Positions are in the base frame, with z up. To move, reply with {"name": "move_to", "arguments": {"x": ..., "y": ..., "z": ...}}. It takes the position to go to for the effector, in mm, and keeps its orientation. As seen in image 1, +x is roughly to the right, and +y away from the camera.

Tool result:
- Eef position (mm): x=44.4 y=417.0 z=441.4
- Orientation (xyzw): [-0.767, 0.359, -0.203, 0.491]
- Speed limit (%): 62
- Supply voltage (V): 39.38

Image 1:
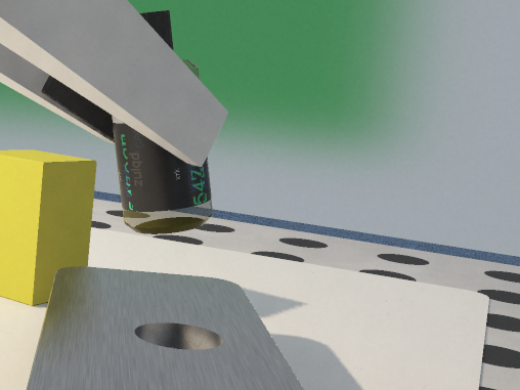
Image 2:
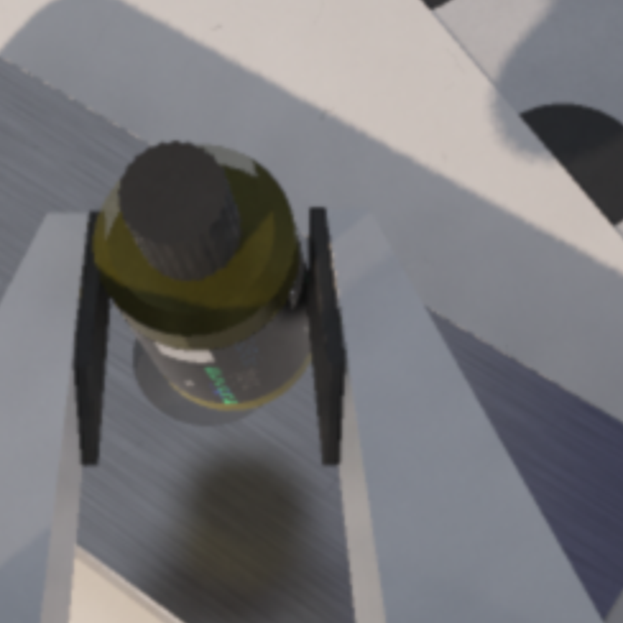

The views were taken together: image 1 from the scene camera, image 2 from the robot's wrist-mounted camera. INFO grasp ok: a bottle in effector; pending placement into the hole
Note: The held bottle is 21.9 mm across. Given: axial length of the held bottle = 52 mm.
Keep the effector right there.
{"name": "move_to", "arguments": {"x": 44.4, "y": 417.0, "z": 441.4}}
